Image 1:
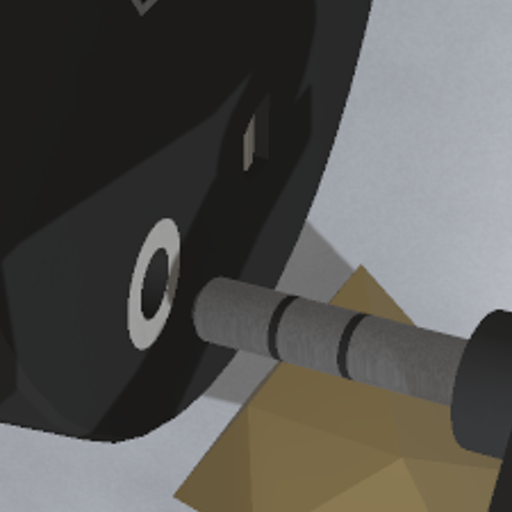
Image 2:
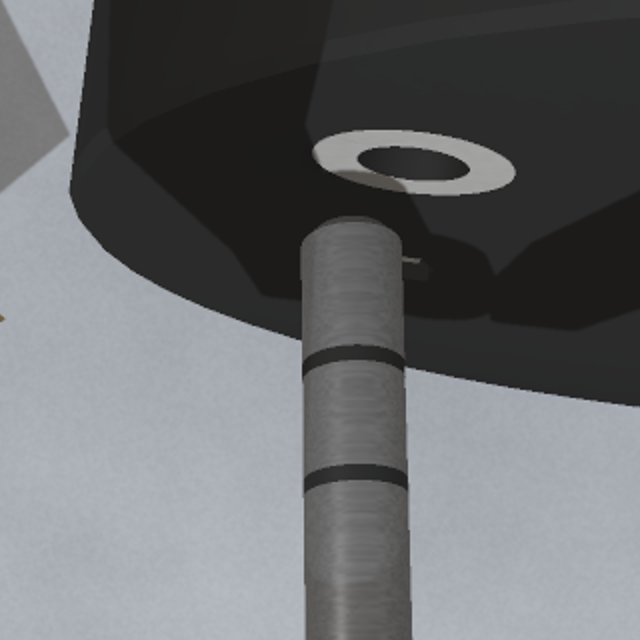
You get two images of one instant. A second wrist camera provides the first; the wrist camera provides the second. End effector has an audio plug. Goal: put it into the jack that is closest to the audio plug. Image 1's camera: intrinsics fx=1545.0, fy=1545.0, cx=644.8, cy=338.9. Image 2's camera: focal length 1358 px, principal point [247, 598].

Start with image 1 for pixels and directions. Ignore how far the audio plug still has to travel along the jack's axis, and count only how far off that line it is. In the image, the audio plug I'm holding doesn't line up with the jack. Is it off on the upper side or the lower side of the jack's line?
lower
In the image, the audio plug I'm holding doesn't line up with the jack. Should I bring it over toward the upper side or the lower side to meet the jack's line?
upper
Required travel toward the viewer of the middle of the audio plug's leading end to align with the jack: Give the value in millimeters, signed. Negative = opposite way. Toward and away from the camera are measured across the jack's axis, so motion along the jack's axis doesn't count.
+4
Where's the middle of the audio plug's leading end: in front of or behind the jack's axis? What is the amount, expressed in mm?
Behind, 4 mm
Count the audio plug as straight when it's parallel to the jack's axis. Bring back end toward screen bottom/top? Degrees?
Toward screen top, 3°
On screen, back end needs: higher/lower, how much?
Higher, 3°
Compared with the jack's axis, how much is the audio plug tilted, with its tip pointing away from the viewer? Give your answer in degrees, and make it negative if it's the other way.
+17
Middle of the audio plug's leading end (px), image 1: [206, 306]
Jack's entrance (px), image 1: [154, 283]
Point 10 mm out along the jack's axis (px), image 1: [258, 305]
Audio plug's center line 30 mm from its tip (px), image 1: [485, 379]
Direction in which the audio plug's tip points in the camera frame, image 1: [-0.93, -0.23, 0.30]
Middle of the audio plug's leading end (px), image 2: [350, 233]
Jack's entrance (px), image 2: [413, 164]
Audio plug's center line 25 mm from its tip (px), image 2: [358, 617]
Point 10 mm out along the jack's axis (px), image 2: [390, 325]
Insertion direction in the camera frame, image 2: [0.13, -0.99, -0.03]
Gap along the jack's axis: 4 mm
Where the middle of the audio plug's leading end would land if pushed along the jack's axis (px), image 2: [359, 168]
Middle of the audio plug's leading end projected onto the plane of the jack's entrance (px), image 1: [164, 298]
